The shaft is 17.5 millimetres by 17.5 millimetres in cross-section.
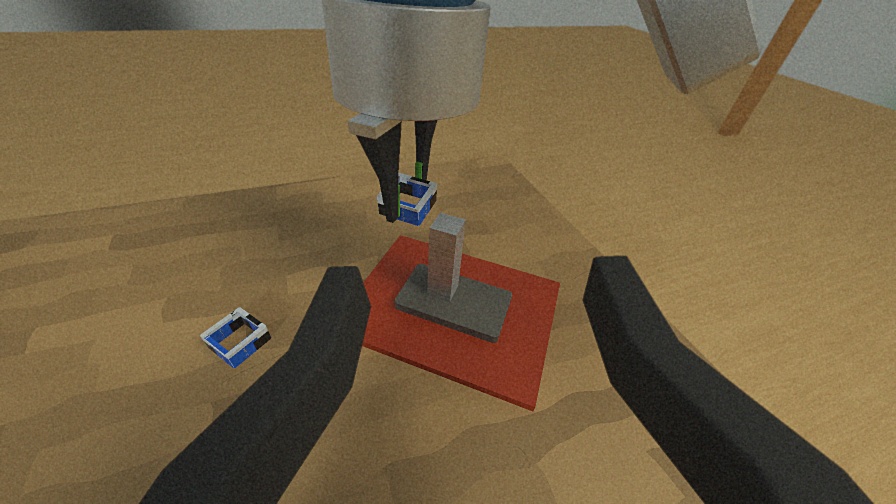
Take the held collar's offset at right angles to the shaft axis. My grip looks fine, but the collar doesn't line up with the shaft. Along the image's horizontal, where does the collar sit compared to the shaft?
To the left of it.
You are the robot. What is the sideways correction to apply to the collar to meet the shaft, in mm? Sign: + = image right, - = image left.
+24.9 mm
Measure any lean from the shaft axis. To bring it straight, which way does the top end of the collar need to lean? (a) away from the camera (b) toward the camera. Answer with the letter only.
a
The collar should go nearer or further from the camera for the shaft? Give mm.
Nearer, 10.8 mm.
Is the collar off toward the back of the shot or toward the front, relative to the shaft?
Toward the back
